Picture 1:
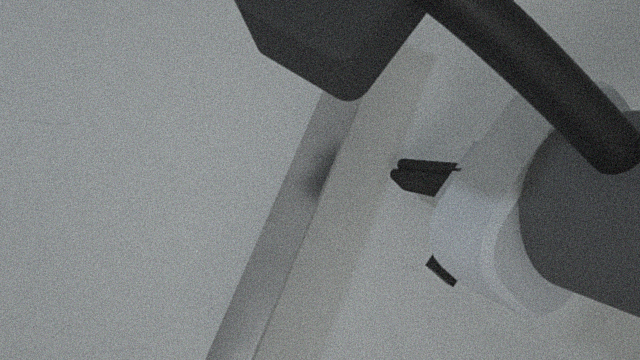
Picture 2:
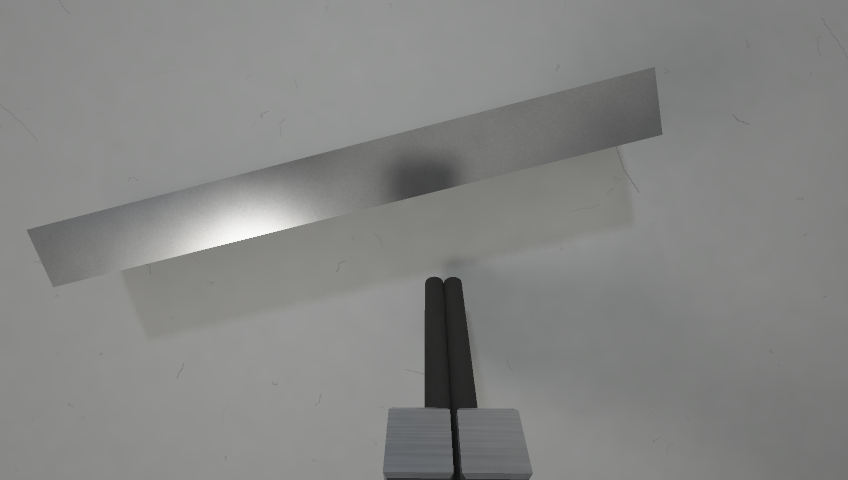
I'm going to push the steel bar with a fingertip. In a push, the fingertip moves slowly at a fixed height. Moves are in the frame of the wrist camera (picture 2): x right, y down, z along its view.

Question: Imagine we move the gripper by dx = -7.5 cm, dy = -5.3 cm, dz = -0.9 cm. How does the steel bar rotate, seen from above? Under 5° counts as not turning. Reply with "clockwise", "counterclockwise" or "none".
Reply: clockwise
